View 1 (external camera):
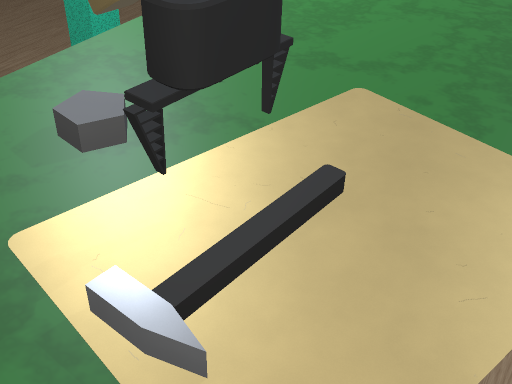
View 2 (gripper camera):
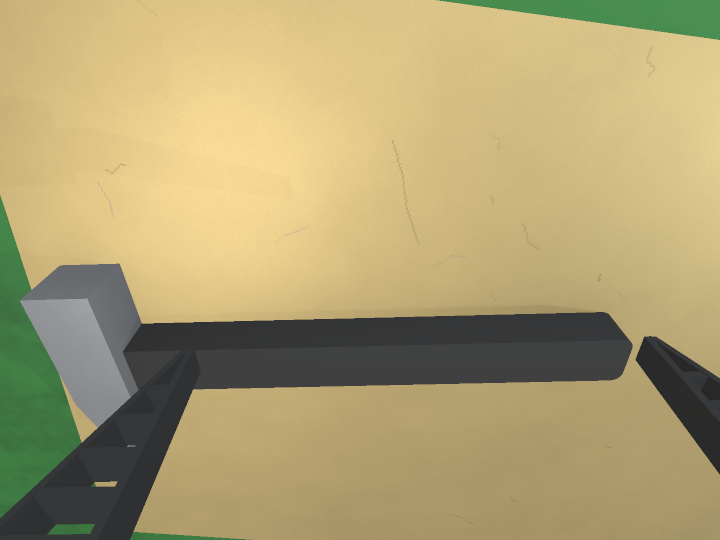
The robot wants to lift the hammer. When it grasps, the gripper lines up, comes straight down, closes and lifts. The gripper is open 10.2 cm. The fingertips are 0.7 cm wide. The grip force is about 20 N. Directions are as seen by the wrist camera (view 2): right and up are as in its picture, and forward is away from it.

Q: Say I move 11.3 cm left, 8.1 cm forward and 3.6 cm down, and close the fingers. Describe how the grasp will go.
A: It's held firmly, and lifts cleanly.
